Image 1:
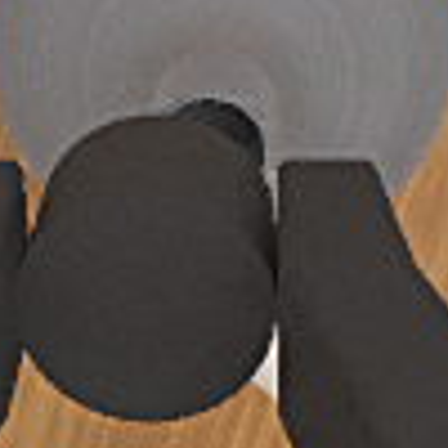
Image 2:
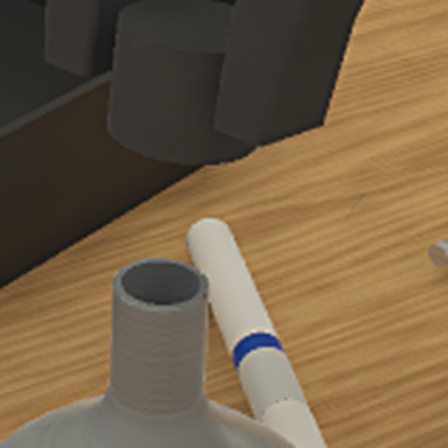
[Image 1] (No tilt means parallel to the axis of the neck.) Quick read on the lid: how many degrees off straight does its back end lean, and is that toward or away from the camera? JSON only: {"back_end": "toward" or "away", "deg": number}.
{"back_end": "away", "deg": 6}
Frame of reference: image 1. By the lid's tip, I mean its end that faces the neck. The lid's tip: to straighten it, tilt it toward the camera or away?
Away, by 6°.
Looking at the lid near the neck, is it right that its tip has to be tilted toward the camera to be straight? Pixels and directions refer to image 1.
No
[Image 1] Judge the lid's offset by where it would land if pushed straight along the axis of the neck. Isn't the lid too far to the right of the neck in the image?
No
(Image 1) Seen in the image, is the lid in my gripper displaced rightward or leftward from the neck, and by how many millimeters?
Leftward, 3.6 mm
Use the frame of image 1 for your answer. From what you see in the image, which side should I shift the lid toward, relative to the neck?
The right
